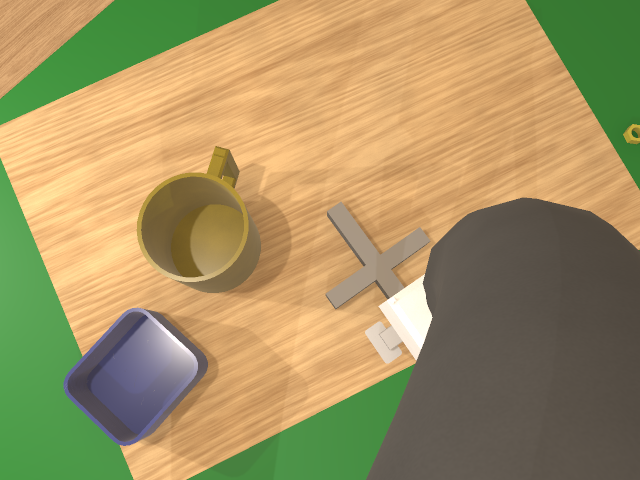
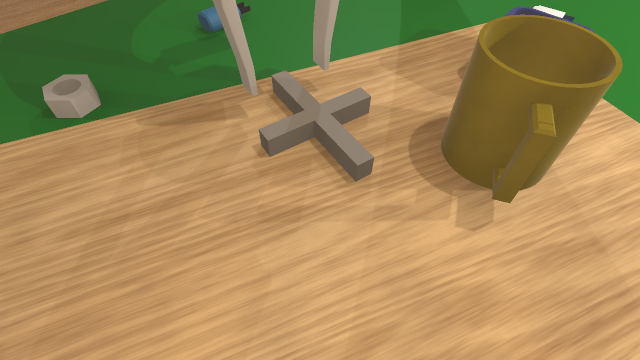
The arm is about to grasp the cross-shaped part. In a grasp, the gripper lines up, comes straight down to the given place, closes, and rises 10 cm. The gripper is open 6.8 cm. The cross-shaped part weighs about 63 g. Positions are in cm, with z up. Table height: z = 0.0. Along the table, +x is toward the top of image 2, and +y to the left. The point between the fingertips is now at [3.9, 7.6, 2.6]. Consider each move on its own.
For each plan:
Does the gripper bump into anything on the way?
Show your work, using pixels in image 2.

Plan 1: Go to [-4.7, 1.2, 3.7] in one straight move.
Path of the gripper's tip: [286, 76] to [365, 132]
Height above the table: 2.6 cm to 3.7 cm
Nothing is in the way.
Answer: No.

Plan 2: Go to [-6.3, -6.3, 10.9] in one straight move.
Path of the gripper's tip: [286, 76] to [512, 59]
Height above the table: 2.6 cm to 10.9 cm
After 13.5 cm, a finger hits the mug at [480, 38].
Answer: Yes.

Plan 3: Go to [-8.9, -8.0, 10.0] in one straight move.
Path of the gripper's tip: [286, 76] to [553, 100]
Height above the table: 2.6 cm to 10.0 cm
After 13.0 cm, a finger hits the mug at [479, 42].
Answer: Yes.

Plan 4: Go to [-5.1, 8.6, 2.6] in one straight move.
Path of the gripper's tip: [286, 76] to [267, 145]
Height above the table: 2.6 cm to 2.6 cm
Nothing is in the way.
Answer: No.

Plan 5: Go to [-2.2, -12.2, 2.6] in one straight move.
Path of the gripper's tip: [286, 76] to [525, 122]
Height above the table: 2.6 cm to 2.6 cm
After 13.3 cm, a finger hits the mug at [470, 97].
Answer: Yes.
